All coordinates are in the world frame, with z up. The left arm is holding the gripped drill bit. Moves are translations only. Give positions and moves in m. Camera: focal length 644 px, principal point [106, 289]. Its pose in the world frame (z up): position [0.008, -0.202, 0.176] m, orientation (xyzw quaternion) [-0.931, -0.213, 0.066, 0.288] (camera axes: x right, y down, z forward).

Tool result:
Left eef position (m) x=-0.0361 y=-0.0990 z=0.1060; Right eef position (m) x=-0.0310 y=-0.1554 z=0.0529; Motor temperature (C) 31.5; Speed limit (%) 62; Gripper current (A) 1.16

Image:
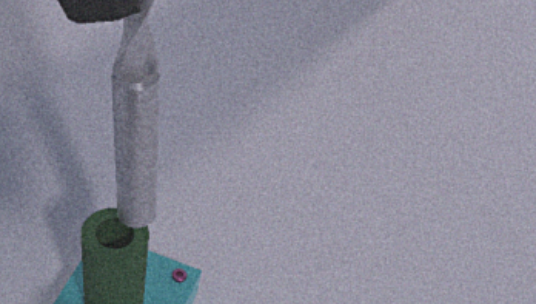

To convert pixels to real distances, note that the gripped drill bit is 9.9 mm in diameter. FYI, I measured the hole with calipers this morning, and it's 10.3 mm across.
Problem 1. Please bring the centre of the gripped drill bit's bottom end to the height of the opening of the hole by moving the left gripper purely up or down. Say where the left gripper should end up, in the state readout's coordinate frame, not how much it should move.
x=-0.0361 y=-0.0990 z=0.1006
